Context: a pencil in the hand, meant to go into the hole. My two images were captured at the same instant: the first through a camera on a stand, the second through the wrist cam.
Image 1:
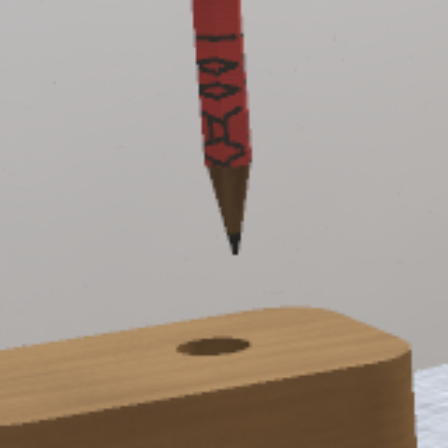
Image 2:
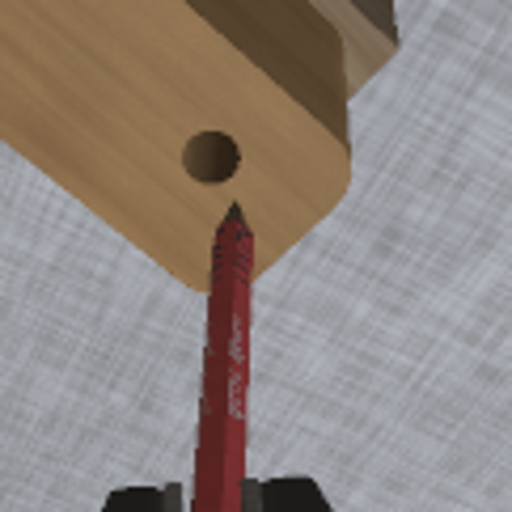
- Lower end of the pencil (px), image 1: (235, 254)
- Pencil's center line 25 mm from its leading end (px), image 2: (231, 275)
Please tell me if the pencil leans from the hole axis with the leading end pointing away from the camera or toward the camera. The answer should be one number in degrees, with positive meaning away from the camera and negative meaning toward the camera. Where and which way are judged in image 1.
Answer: 0
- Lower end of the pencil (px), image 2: (235, 201)
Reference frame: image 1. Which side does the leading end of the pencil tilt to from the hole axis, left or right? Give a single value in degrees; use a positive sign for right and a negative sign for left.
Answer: -1
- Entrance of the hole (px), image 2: (211, 157)
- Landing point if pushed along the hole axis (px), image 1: (243, 339)
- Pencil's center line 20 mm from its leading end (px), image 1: (224, 112)
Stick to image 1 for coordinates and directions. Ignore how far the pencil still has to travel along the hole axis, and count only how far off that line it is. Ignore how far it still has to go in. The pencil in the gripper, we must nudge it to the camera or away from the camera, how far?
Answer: To the camera, 3.4 mm.
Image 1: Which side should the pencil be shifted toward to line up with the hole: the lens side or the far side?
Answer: the lens side
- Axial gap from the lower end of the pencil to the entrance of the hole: 12.3 mm
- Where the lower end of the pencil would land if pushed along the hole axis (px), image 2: (238, 170)
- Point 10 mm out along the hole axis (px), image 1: (207, 277)
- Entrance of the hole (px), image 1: (213, 346)
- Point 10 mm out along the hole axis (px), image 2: (208, 183)
